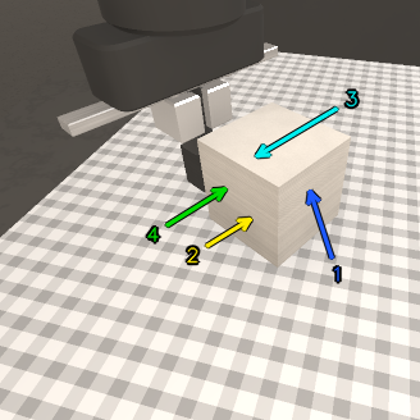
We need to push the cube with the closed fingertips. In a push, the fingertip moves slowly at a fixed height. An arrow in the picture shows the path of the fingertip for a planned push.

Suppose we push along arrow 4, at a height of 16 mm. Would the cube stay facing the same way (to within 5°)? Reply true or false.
false
